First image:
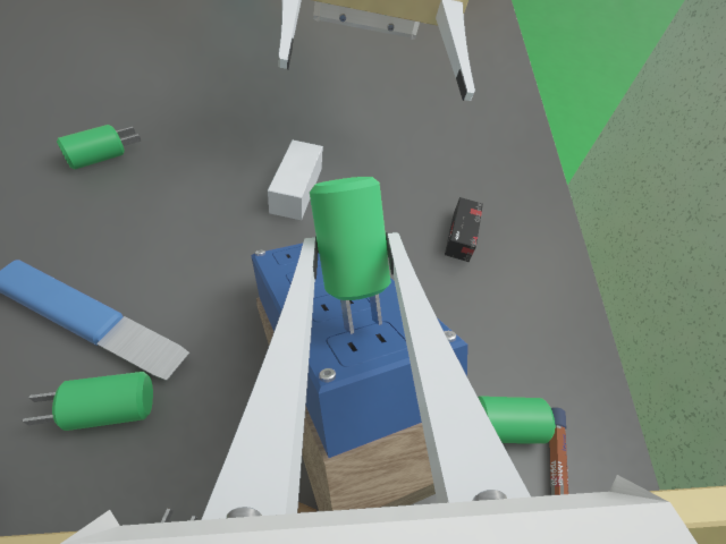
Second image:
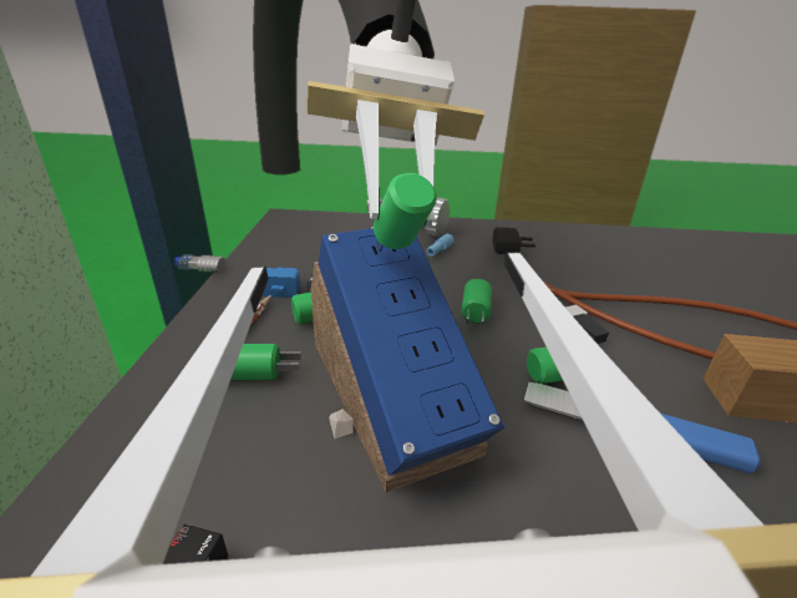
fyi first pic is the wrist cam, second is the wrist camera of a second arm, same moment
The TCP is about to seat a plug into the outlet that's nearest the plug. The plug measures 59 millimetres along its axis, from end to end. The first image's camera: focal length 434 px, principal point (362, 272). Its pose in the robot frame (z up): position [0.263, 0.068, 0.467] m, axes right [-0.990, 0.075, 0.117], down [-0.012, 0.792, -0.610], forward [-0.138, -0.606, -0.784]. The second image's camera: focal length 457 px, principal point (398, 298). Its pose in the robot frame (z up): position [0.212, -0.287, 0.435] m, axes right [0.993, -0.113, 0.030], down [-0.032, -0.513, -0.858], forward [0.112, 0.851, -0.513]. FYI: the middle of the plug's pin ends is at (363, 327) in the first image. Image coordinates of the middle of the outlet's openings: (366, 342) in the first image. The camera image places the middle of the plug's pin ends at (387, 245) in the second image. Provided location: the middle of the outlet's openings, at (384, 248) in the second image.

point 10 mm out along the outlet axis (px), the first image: (364, 321)
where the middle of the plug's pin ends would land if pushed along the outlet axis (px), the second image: (385, 251)
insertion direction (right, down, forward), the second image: [-0.23, 0.52, 0.83]
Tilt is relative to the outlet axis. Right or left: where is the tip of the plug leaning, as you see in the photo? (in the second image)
left
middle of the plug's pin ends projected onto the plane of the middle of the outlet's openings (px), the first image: (364, 339)
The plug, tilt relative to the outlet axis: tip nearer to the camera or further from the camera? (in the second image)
further
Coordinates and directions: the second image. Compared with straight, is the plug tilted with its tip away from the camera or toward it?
It's tilted with its tip away from the camera.
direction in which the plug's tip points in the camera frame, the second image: [-0.26, 0.38, 0.88]
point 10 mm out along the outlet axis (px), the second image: (387, 239)
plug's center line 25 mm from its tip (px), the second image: (397, 224)
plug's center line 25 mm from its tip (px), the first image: (355, 269)
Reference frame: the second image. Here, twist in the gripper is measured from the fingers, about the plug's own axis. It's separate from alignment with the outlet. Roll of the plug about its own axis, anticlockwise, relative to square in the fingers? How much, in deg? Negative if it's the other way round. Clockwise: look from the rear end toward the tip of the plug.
23
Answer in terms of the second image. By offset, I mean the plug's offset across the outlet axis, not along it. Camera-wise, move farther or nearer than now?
Farther
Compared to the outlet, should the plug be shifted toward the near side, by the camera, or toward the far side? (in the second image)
Toward the far side, 1.8 mm.
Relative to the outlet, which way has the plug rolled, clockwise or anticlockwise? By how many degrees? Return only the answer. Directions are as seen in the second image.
anticlockwise, 4 degrees
